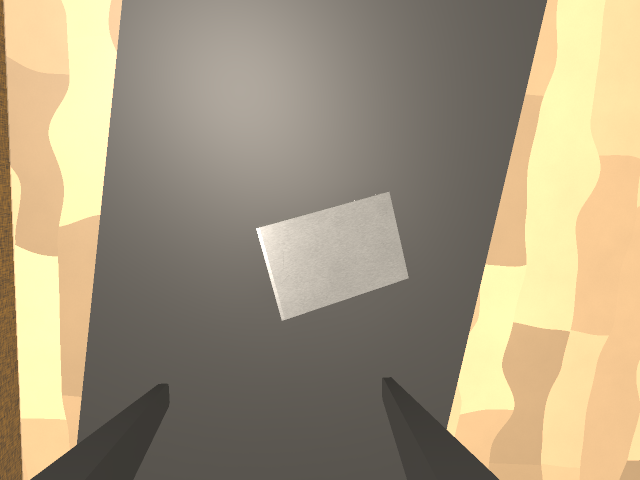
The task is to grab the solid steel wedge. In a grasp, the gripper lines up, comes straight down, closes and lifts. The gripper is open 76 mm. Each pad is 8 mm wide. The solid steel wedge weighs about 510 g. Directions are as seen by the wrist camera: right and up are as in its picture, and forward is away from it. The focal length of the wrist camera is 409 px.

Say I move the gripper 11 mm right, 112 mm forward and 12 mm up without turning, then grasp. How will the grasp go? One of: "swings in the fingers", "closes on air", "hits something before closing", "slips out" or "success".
slips out
